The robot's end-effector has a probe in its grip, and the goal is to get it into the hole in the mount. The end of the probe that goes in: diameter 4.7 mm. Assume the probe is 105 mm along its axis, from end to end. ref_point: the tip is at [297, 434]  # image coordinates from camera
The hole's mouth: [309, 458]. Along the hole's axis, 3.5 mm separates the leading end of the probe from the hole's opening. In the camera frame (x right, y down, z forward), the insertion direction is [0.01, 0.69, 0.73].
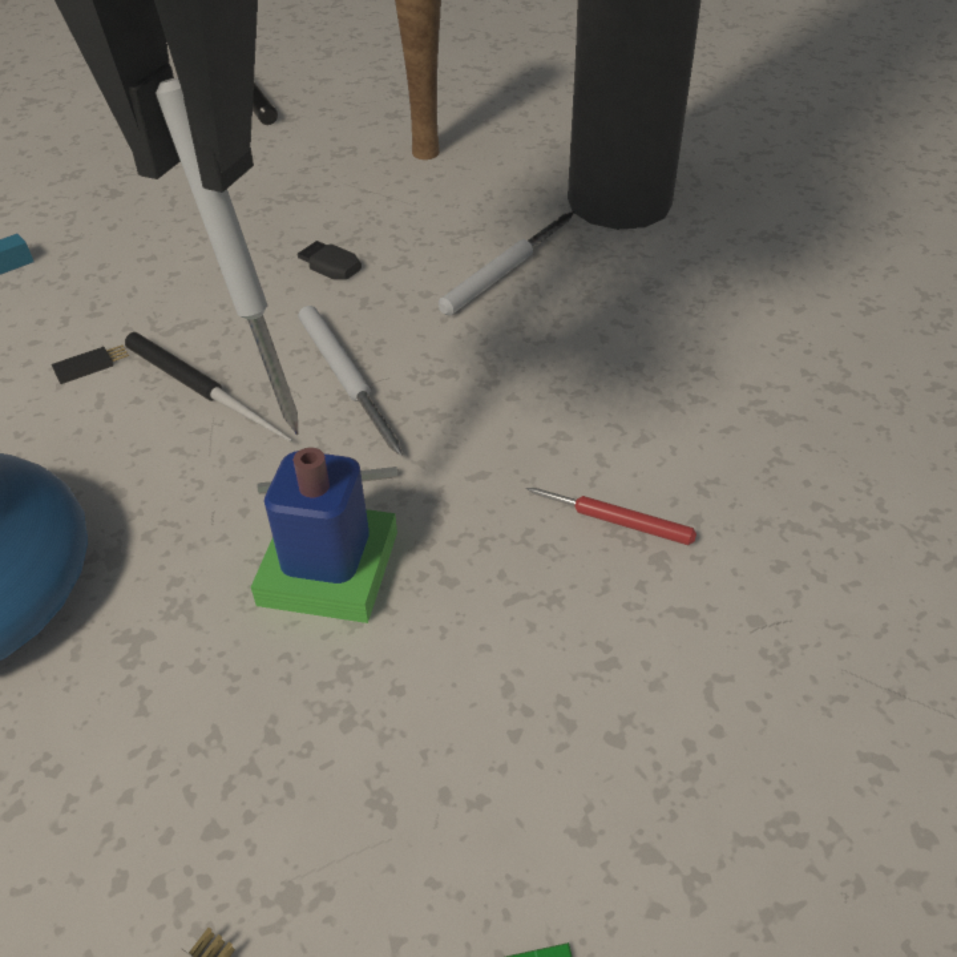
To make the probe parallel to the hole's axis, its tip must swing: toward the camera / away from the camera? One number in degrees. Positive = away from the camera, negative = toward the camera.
16

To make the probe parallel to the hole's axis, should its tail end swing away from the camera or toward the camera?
Toward

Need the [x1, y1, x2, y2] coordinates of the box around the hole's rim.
[300, 452, 317, 464]

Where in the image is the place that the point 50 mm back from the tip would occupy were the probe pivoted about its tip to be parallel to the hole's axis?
[270, 300]

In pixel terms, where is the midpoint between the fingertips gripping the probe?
[196, 171]

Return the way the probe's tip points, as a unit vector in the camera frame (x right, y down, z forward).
[0.21, 0.83, 0.52]

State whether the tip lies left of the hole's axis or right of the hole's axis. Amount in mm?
Left, 2.1 mm

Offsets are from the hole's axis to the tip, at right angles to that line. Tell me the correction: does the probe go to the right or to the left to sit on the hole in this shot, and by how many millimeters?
To the right, 2.1 millimeters

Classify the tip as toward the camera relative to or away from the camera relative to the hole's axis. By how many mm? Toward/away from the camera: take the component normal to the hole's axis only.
Away, 7.7 mm

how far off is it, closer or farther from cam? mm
farther, 7.7 mm

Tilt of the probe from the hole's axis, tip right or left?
Right

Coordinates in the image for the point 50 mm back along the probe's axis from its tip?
[243, 283]

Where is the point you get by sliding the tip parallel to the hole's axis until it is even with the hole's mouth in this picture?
[299, 442]
